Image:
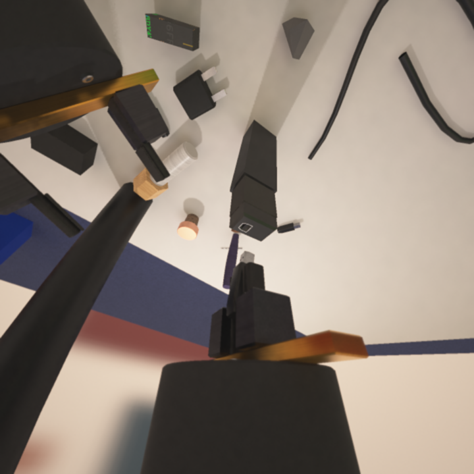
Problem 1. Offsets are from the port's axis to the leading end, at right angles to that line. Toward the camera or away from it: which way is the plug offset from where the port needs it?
Toward
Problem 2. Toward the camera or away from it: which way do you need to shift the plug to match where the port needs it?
Away
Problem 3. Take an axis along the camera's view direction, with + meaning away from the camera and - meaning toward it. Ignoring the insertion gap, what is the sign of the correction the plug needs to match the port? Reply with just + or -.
+
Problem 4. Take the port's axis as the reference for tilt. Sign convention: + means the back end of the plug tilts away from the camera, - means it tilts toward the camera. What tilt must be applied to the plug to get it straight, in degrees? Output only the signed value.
+9
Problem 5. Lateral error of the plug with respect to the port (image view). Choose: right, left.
Right
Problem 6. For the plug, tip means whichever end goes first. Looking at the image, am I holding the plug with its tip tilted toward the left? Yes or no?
No
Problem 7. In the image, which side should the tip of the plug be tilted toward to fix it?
Left
